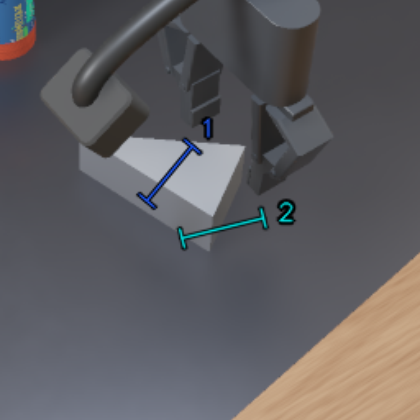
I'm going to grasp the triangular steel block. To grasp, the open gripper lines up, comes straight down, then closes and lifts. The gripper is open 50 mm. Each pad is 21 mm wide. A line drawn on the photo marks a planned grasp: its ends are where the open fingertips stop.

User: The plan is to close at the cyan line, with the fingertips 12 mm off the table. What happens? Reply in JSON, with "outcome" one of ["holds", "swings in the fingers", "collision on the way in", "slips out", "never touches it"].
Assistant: {"outcome": "slips out"}
